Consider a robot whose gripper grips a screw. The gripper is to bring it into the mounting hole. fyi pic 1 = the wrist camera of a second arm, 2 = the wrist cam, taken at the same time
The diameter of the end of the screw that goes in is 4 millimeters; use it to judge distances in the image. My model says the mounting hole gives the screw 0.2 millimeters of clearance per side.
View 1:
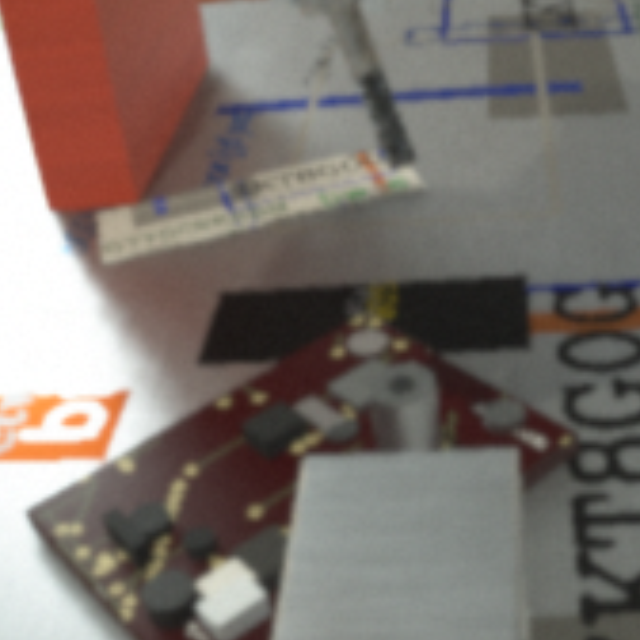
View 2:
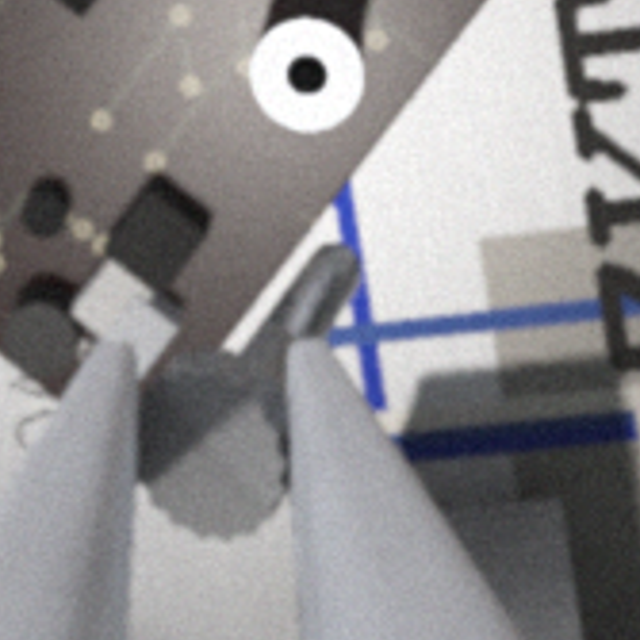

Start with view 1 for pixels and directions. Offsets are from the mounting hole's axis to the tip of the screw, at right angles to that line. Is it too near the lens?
Yes
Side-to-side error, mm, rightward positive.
4 mm
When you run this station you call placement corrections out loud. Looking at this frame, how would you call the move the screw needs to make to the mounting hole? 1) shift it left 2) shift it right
1
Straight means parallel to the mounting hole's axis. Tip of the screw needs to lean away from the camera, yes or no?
Yes
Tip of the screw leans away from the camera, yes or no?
No
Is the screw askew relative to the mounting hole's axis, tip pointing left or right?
right
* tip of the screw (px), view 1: (403, 163)
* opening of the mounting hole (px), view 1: (401, 384)
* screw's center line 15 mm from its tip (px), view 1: (361, 55)
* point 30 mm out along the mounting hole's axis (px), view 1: (378, 198)
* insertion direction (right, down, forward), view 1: [0.06, 0.84, 0.54]
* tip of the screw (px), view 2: (337, 267)
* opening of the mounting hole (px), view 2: (306, 75)
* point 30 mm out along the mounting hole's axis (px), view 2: (284, 215)
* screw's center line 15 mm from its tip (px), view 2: (266, 369)
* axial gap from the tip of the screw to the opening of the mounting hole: 36 mm
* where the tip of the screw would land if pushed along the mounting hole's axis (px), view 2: (352, 88)
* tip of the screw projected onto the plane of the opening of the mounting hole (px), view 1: (428, 390)
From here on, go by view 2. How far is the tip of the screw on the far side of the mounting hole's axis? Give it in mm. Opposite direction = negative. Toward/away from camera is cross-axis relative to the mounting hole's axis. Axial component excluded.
+1
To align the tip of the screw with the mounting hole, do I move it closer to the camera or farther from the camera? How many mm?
1 mm closer
